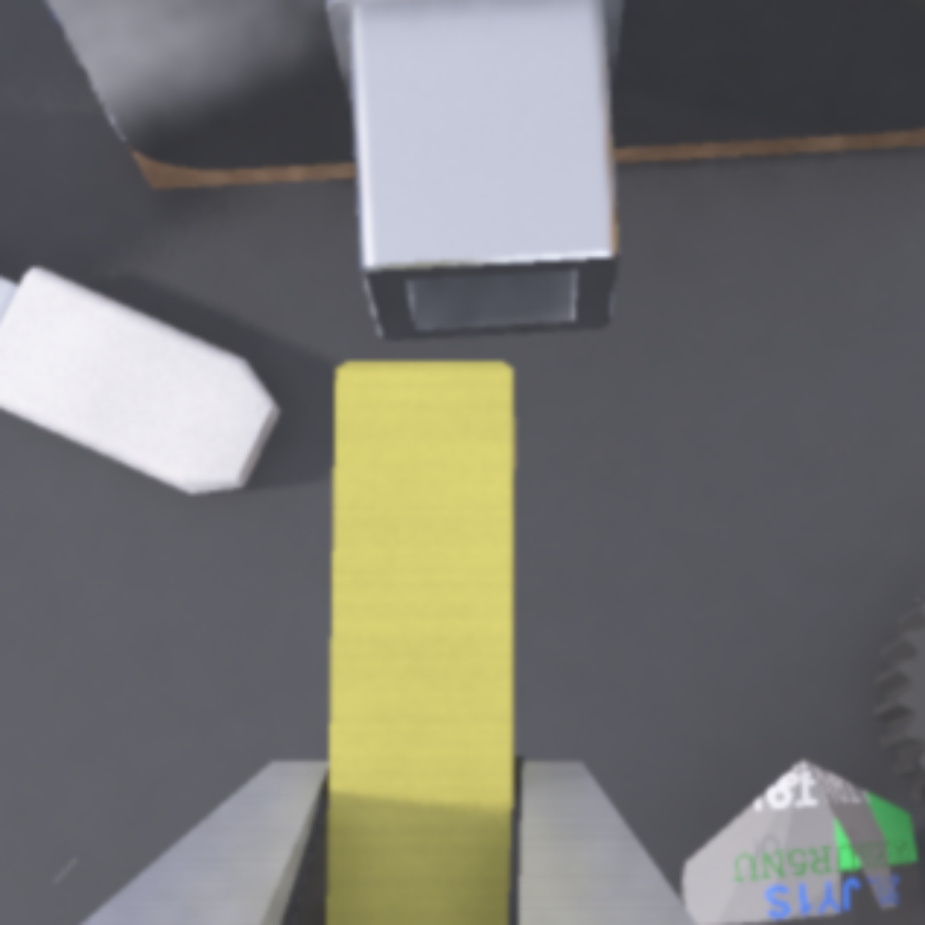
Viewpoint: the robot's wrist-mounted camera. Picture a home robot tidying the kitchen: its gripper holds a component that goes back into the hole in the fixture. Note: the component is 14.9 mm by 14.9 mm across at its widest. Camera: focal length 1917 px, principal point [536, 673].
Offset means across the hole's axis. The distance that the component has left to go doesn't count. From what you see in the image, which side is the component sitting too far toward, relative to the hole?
The left

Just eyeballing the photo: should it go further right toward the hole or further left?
It should go further right.

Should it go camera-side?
No.

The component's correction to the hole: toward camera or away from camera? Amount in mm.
Away from camera, 25.8 mm.

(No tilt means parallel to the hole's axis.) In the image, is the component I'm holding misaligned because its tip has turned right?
Yes

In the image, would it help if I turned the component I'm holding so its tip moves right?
No

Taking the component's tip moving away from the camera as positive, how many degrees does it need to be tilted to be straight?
-3°
